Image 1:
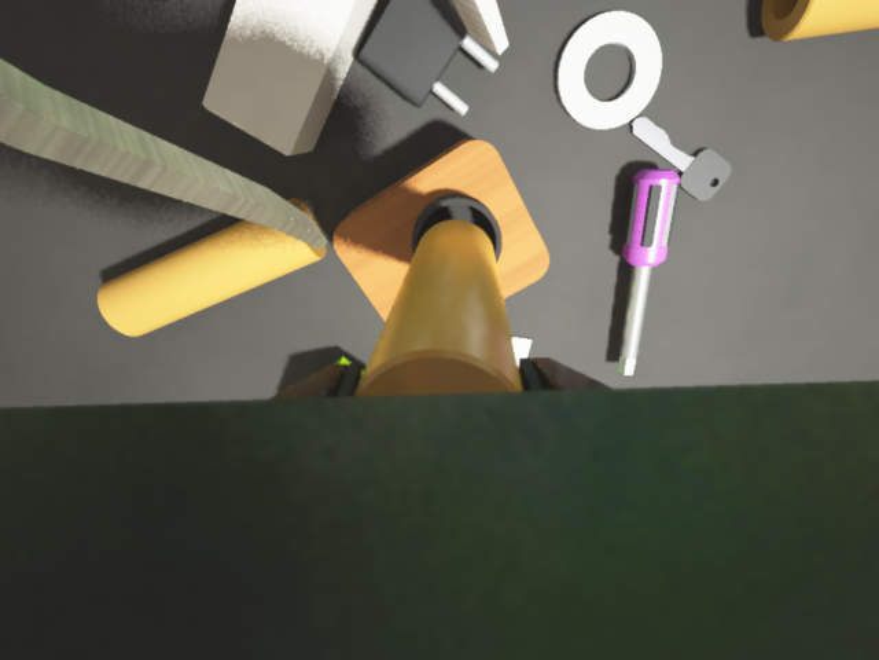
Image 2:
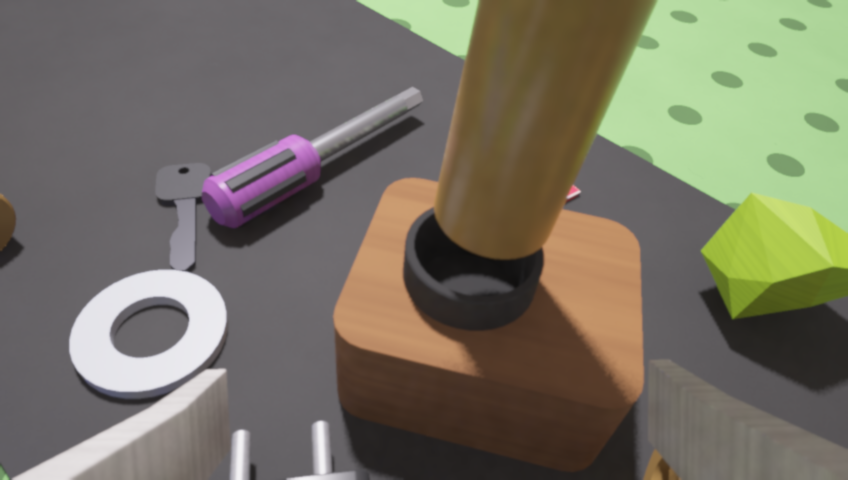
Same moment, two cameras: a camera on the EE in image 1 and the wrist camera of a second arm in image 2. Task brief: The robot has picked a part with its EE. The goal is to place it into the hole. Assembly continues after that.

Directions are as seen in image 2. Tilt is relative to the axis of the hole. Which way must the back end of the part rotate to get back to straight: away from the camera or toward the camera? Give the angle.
Away from the camera, 2°
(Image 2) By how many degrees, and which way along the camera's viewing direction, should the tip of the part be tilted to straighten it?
2° toward the camera
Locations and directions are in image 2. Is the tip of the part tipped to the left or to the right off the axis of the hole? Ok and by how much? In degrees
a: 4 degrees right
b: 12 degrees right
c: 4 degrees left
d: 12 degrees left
c
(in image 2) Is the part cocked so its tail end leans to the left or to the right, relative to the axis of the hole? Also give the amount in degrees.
4 degrees right
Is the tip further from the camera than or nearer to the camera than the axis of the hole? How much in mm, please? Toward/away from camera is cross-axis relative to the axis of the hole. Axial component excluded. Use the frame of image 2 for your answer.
1.5 mm further
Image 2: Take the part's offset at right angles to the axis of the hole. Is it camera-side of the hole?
No.
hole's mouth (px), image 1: [457, 244]
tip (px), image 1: [455, 259]
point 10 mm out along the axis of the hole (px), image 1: [458, 251]
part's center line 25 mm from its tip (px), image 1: [452, 281]
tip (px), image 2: [493, 211]
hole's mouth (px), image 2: [475, 247]
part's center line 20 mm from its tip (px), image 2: [515, 145]
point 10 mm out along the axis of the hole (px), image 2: [481, 218]
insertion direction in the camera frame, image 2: [-0.08, 0.68, 0.73]
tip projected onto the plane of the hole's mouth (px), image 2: [485, 244]
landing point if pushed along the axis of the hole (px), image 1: [453, 251]
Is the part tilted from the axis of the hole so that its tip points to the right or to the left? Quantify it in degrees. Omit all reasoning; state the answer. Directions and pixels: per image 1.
4 degrees right
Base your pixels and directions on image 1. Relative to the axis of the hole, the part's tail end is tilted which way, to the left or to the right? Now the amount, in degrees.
4 degrees left
